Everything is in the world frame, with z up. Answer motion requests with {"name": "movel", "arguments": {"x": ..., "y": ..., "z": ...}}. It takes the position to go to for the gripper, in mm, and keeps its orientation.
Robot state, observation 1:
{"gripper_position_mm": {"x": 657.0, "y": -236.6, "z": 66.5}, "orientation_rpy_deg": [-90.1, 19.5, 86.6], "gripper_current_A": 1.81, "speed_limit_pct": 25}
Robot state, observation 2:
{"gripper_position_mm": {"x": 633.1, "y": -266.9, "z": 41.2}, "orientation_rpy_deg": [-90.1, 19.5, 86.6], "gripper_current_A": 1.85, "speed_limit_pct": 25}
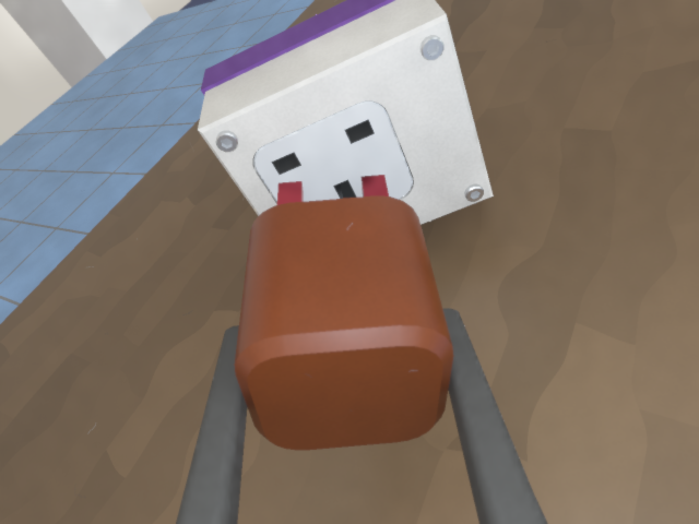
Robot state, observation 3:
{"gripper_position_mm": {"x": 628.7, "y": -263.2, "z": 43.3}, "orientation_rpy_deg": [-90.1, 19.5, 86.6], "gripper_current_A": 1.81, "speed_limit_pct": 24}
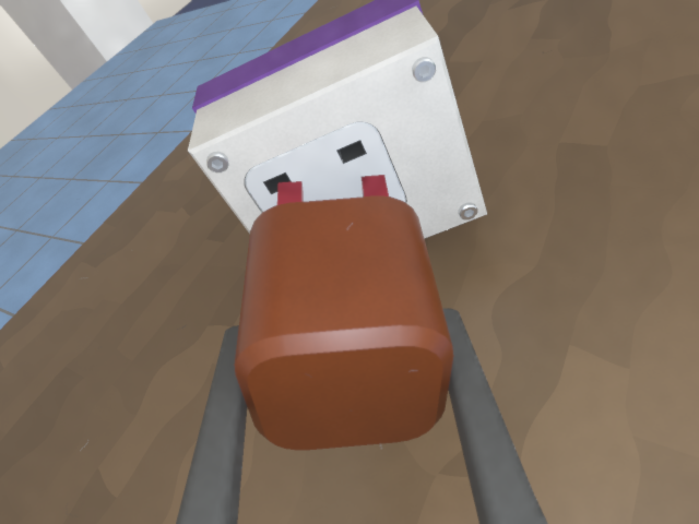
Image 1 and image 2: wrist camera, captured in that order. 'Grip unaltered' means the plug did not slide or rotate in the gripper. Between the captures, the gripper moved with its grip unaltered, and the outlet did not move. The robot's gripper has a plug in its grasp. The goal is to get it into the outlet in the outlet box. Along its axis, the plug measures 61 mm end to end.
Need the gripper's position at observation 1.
{"x": 657.0, "y": -236.6, "z": 66.5}
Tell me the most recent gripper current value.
1.81 A
